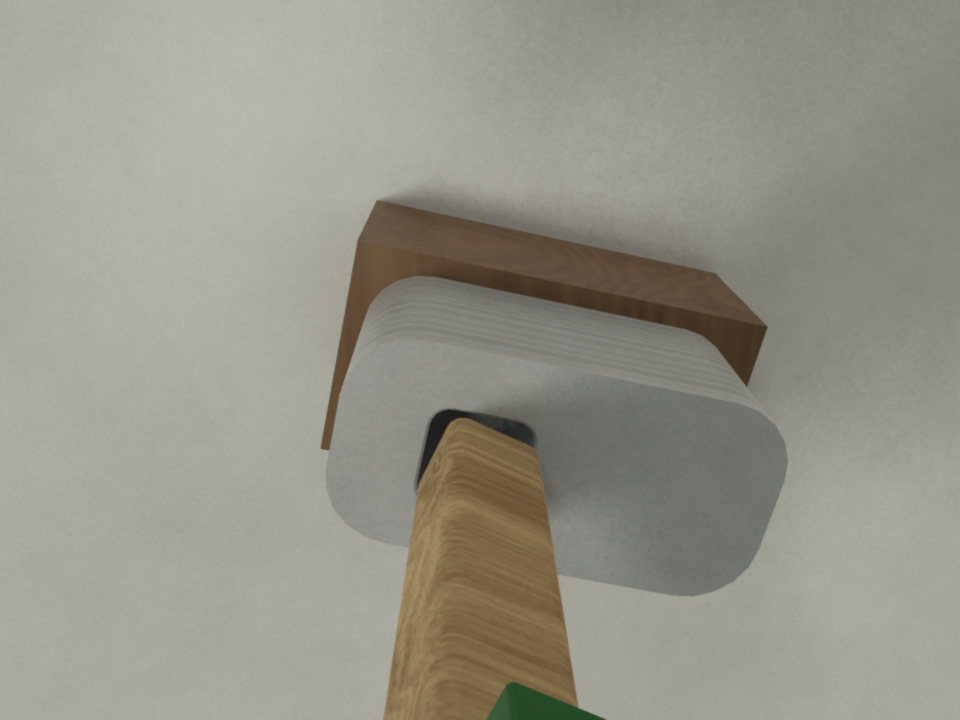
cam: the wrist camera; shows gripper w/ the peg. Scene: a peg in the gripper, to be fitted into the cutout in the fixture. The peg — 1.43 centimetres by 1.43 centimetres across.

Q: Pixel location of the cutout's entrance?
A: (475, 464)

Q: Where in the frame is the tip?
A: (478, 474)

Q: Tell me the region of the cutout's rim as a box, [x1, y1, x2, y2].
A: [412, 406, 539, 519]

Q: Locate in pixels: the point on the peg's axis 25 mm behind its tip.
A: (478, 560)

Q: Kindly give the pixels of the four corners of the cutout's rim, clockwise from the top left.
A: (433, 406), (539, 427), (514, 519), (412, 500)

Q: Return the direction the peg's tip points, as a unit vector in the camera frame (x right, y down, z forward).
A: [0.00, -0.29, 0.96]

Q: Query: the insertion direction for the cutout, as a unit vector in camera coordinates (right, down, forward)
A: [-0.02, -0.35, 0.94]

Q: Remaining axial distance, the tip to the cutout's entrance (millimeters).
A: 1.7 mm

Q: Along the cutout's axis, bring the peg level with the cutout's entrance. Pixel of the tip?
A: (478, 469)

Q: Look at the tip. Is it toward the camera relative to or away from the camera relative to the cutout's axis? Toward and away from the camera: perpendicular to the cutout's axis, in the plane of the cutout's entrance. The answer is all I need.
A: Away

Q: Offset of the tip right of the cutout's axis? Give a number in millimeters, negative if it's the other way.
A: 0.5

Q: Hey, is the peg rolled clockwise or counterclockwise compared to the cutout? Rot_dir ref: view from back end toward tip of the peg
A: Clockwise

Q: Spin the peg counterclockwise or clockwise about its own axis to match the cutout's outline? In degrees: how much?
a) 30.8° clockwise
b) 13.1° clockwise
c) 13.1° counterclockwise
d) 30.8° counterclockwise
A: c

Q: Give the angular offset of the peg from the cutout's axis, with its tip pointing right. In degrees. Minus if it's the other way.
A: 0.8

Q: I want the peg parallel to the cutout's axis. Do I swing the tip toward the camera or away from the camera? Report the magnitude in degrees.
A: 3.7° toward

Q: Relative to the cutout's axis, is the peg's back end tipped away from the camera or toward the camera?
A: Toward

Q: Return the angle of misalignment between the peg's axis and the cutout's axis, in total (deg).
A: 3.8
